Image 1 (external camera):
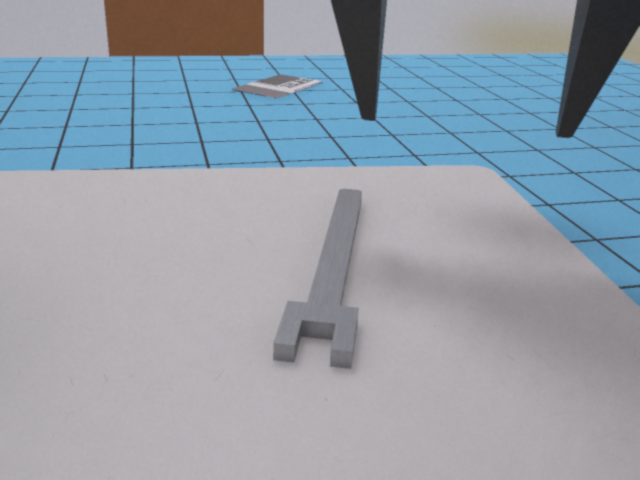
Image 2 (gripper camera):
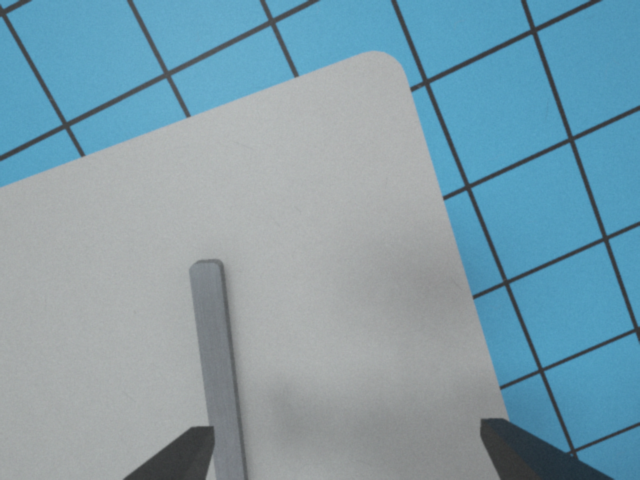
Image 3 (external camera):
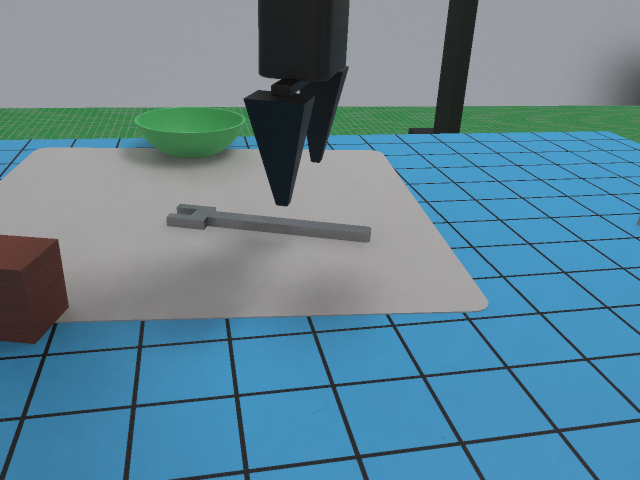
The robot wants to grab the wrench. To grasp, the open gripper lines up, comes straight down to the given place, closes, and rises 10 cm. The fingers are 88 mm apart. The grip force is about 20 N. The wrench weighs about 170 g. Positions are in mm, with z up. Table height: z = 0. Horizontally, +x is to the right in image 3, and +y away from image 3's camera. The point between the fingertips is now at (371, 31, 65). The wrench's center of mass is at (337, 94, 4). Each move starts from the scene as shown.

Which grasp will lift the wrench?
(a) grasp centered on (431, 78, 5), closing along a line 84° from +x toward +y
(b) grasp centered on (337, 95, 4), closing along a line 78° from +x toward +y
(b)
